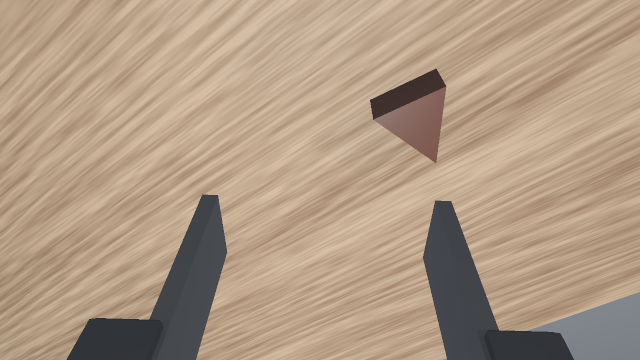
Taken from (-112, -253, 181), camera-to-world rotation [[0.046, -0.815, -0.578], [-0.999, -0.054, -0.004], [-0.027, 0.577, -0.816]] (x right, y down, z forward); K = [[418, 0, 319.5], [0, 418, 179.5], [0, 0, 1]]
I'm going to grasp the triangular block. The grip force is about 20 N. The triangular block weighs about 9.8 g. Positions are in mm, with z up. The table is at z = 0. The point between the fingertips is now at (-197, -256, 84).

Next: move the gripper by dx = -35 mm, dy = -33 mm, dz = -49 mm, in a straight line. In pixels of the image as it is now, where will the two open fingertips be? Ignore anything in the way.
(325, 213) and (464, 217)

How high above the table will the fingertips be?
35 mm

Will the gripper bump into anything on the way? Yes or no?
No

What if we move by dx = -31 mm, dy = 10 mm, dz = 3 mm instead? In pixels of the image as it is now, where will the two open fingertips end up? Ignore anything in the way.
(201, 295) and (383, 300)

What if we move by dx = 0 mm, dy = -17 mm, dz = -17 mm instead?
(284, 192) and (469, 197)

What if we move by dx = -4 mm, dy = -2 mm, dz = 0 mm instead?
(232, 232) and (433, 237)
